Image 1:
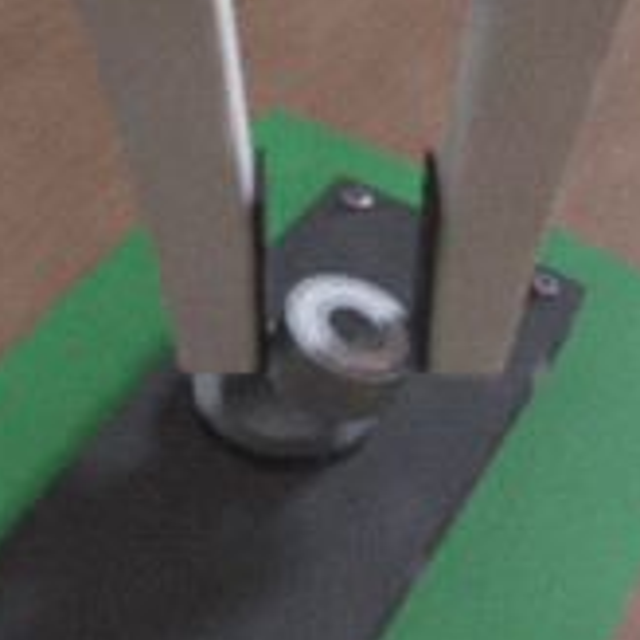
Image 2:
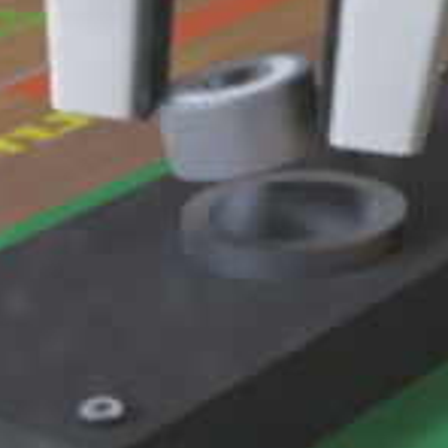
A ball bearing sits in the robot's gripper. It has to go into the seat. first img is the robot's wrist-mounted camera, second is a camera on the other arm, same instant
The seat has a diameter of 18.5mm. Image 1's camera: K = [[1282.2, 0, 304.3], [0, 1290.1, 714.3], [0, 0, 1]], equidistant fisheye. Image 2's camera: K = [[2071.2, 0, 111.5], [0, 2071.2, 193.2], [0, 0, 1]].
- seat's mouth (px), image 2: [293, 208]
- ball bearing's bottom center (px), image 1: [330, 369]
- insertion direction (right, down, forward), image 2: [0.08, 0.94, 0.34]
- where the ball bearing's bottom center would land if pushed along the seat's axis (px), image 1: [324, 401]
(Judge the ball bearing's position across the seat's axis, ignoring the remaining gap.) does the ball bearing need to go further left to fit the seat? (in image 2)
no
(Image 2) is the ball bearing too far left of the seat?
yes
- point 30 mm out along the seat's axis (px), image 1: [317, 205]
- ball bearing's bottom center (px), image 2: [249, 150]
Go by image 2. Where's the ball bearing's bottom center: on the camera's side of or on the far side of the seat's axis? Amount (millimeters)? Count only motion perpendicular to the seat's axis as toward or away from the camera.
3.1 mm to the far side
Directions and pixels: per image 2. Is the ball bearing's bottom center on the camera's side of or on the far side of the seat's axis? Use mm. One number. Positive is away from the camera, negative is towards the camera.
3.1
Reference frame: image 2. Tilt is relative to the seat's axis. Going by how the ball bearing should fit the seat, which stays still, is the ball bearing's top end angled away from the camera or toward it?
The top end is angled 2 degrees away from the camera.
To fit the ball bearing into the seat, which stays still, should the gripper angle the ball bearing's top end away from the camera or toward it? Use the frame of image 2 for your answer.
Angle the top end 2 degrees toward the camera.
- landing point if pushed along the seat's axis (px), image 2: [252, 200]
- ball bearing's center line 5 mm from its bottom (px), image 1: [343, 343]
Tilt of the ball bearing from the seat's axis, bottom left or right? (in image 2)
right
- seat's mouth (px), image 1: [287, 385]
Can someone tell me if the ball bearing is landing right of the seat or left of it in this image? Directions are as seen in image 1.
It's landing right of it.
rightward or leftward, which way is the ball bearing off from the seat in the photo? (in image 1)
rightward
